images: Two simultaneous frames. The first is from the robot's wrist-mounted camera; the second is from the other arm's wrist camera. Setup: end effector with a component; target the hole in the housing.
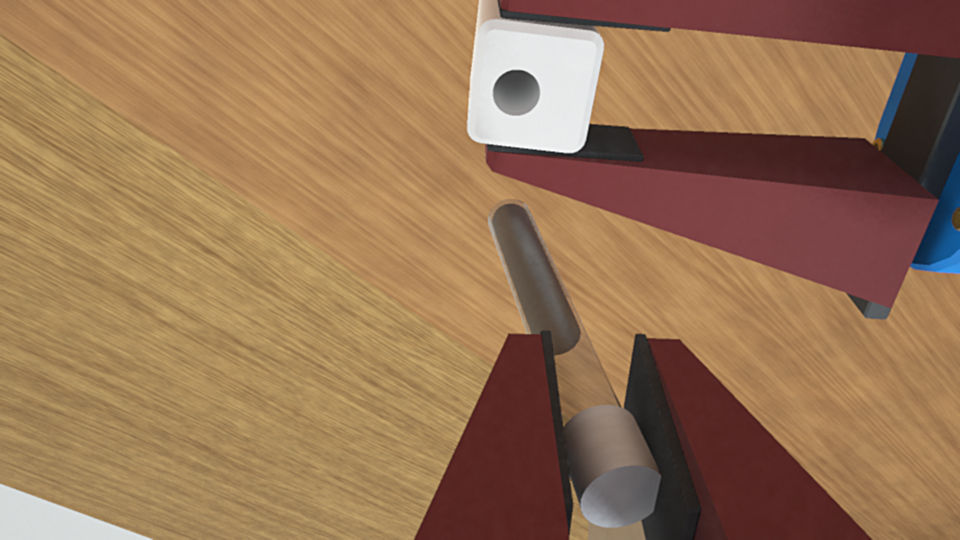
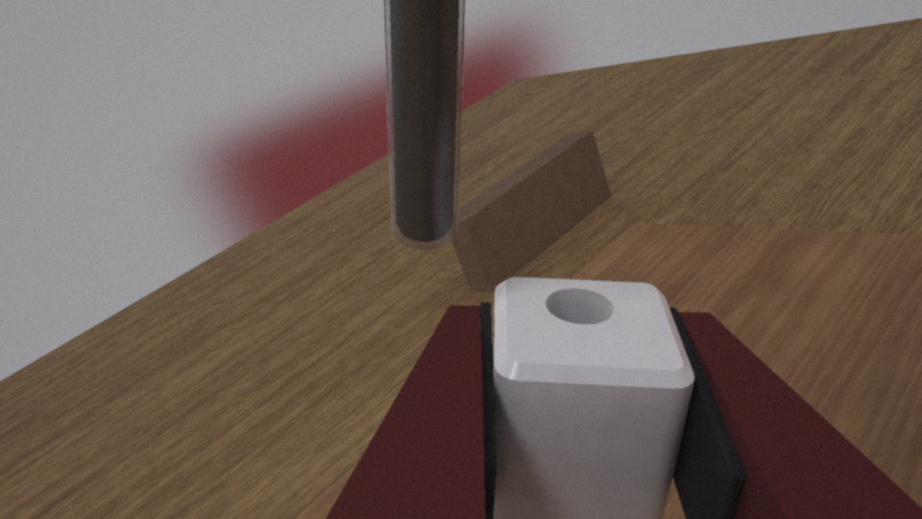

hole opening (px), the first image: (516, 93)
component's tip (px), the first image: (508, 216)
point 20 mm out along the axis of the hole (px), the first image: (520, 130)
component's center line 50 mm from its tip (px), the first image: (575, 379)
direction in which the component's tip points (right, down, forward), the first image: [-0.16, -0.52, 0.84]
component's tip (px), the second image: (424, 231)
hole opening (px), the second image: (579, 305)
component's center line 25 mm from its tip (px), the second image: (424, 44)
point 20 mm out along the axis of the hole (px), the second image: (596, 168)
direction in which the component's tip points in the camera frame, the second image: [-0.03, 0.79, 0.62]
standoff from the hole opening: 10.8 mm
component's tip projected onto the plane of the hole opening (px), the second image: (424, 302)
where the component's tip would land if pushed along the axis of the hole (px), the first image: (507, 192)
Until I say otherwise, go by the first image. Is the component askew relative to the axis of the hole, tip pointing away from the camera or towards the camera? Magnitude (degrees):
towards, 1 deg
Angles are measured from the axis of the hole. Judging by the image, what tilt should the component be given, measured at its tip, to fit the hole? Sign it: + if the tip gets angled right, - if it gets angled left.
9°
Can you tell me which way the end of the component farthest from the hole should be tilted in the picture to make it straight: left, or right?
Left
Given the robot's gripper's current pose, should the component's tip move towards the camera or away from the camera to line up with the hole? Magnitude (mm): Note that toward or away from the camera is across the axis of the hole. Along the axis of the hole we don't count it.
towards, 21.0 mm
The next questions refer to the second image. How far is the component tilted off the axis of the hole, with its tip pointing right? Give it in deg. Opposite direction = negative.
-1
